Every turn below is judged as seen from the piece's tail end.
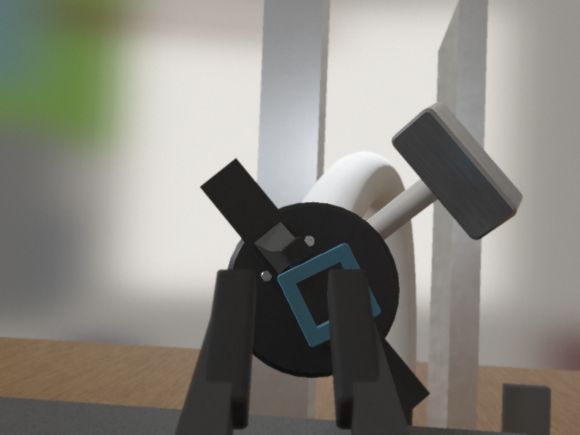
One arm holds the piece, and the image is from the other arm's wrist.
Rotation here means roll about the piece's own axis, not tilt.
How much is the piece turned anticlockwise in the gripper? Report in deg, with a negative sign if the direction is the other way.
13
